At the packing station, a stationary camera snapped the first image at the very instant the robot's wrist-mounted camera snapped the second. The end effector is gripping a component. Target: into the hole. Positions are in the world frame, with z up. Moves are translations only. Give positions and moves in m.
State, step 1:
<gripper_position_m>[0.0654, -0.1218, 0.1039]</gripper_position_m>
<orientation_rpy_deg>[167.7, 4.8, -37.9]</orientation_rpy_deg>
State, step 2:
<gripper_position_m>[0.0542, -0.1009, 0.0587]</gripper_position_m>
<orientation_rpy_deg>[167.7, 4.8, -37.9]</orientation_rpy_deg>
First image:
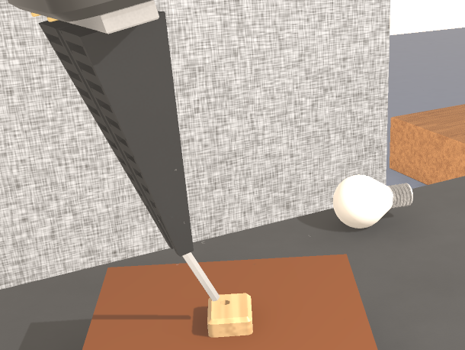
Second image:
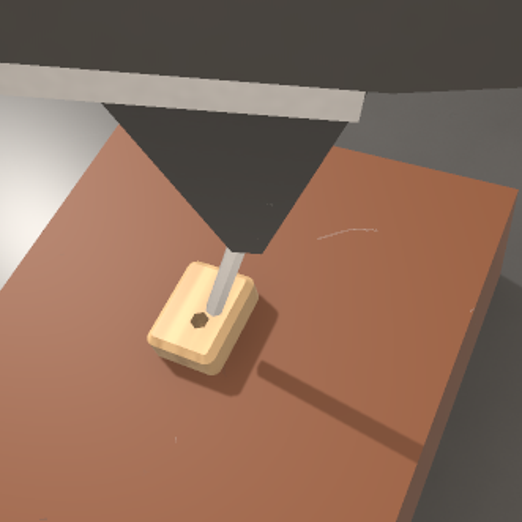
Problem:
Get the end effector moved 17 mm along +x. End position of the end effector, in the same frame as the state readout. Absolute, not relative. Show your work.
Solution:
Now at [0.0542, -0.1009, 0.0587]
Move by [0.0170, 0.0000, 0.0000]
x: 0.0542 + 0.0170 = 0.0712
y: -0.1009 + 0.0000 = -0.1009
z: 0.0587 + 0.0000 = 0.0587
Final answer: [0.0712, -0.1009, 0.0587]
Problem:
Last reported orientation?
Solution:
[167.7, 4.8, -37.9]
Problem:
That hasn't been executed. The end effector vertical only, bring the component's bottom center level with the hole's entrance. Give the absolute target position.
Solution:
[0.0542, -0.1009, 0.0551]
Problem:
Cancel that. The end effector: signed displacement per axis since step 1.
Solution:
[-0.0112, 0.0209, -0.0452]
